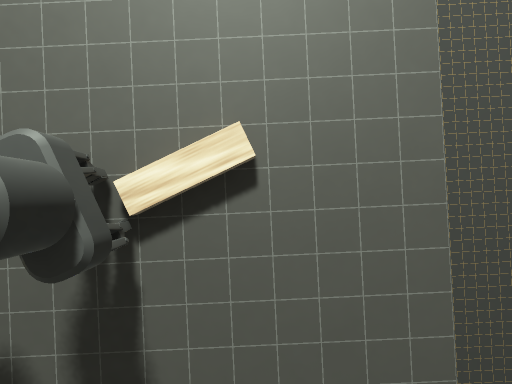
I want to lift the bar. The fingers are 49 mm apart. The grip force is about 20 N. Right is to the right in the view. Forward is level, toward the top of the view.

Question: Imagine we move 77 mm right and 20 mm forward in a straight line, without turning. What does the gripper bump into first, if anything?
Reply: The bar
